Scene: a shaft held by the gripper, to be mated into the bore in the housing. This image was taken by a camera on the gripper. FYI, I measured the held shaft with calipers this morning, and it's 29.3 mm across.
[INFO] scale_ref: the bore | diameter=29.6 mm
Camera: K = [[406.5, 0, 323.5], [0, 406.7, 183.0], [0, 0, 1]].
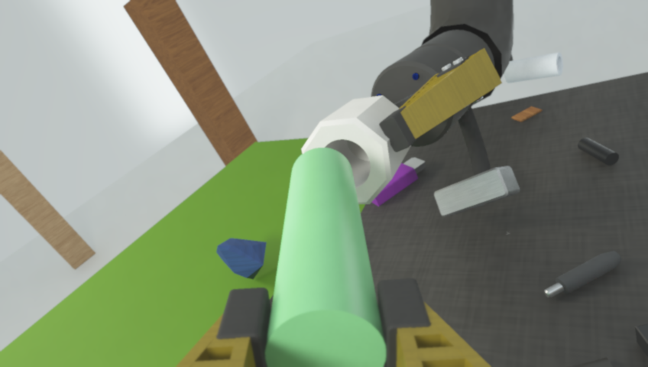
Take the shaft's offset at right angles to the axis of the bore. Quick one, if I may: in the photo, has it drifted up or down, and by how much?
Up, 5.9 mm
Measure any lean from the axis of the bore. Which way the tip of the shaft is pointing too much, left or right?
It points too much to the left.
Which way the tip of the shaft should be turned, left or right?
It should be turned to the right.
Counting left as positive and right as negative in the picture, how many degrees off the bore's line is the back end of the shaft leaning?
-21°
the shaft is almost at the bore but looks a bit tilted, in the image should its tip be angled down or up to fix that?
its tip should be angled down.
